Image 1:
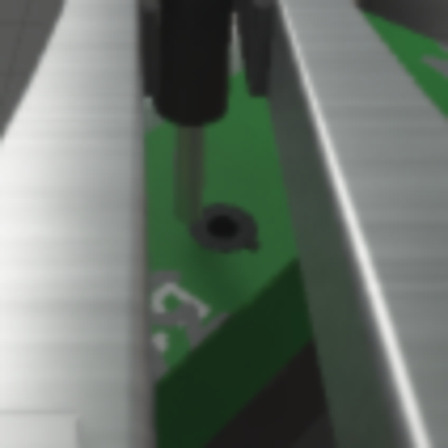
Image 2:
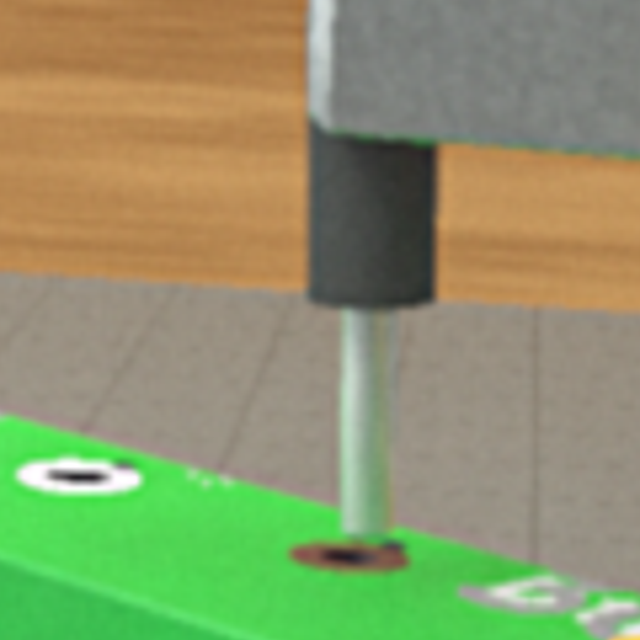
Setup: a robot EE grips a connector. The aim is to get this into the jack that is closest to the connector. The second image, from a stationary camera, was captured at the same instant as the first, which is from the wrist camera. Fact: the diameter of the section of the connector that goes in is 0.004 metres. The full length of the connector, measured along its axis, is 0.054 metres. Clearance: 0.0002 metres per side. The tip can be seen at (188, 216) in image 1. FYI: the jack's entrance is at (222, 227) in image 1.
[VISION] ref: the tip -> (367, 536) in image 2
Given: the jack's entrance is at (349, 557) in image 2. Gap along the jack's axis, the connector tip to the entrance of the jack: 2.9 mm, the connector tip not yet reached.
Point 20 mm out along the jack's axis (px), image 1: (228, 109)
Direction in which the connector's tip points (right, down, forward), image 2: [0.01, 0.98, 0.22]
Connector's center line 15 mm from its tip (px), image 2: (370, 339)
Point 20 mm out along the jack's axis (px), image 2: (364, 299)
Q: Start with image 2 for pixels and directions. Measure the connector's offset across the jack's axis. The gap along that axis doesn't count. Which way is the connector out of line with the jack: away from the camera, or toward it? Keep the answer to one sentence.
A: It is out of line toward the camera.
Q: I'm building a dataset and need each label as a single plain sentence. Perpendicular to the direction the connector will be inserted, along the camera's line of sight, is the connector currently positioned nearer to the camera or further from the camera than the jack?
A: It is positioned nearer to the camera.
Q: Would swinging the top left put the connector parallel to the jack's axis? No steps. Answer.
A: No
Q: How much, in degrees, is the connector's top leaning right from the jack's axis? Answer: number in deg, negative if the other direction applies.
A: -3
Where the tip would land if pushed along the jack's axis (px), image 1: (187, 233)
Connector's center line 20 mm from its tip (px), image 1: (191, 91)
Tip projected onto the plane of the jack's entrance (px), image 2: (365, 574)
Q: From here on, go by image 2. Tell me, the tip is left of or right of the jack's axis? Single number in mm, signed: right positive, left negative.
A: +1.3
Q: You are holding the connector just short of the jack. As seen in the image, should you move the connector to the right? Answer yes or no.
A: No
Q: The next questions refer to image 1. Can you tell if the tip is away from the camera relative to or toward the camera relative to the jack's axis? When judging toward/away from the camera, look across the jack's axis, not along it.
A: Toward
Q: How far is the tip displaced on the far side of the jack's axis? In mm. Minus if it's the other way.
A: -1.6
